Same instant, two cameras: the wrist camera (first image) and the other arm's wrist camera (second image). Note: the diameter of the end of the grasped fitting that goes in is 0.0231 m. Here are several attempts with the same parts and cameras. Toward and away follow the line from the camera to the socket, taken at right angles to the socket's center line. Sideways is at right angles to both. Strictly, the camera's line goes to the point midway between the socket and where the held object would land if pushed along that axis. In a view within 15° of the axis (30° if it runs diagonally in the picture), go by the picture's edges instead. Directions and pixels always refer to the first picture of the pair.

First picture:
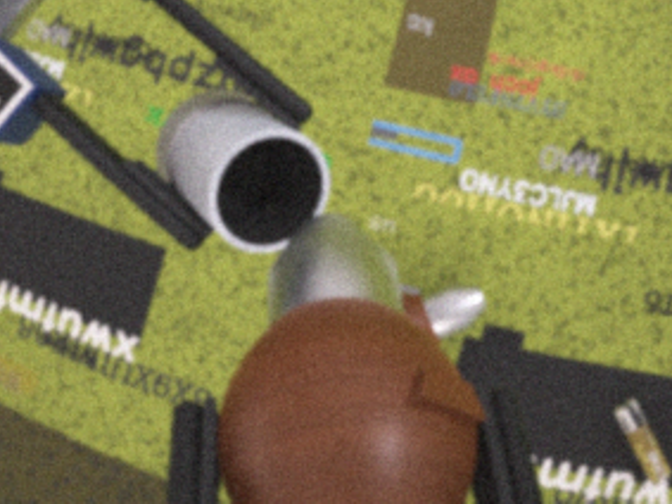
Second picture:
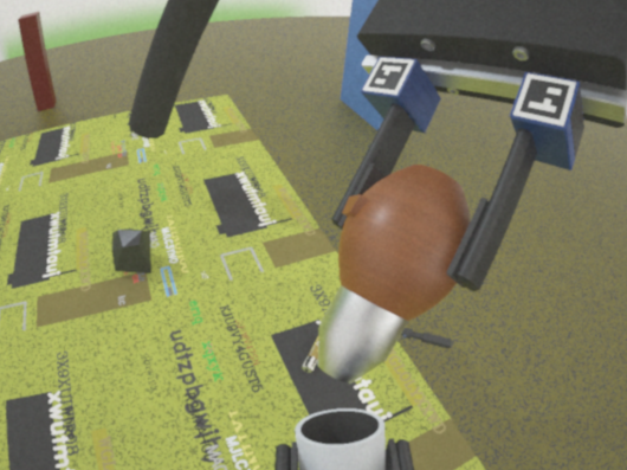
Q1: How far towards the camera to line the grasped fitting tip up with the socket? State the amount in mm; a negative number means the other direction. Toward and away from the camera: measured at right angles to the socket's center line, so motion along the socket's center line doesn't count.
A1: 6.6
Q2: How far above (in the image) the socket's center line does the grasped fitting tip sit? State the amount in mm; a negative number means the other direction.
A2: 0.0
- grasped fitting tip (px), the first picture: (328, 234)
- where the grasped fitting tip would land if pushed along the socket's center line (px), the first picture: (293, 209)

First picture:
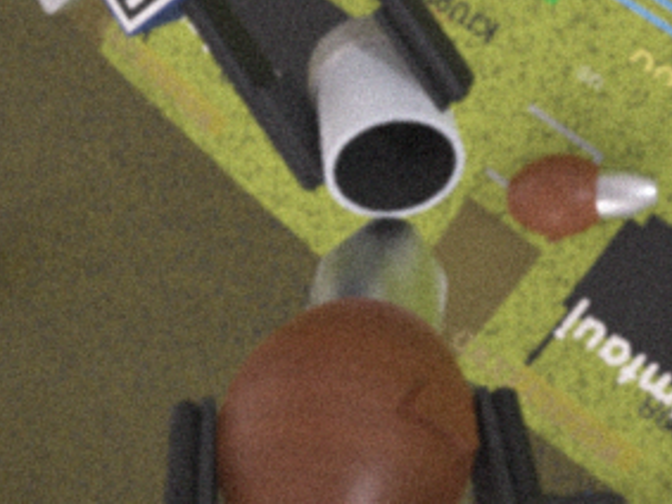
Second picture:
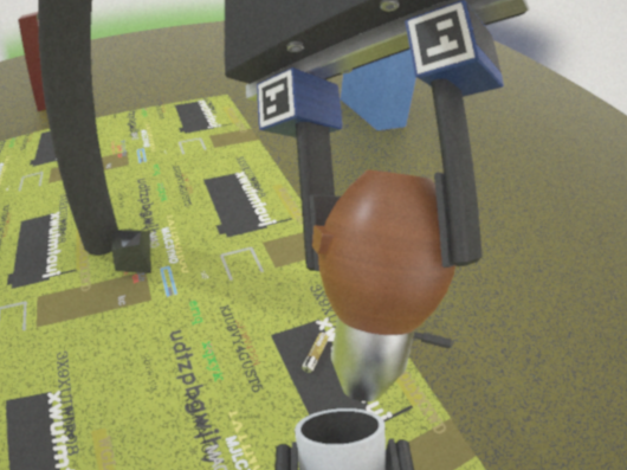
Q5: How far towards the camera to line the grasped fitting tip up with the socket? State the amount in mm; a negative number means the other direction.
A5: 10.7
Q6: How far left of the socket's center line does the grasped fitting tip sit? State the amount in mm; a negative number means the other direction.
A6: 3.3
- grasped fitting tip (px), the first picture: (390, 238)
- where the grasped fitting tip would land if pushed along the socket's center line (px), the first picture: (385, 210)
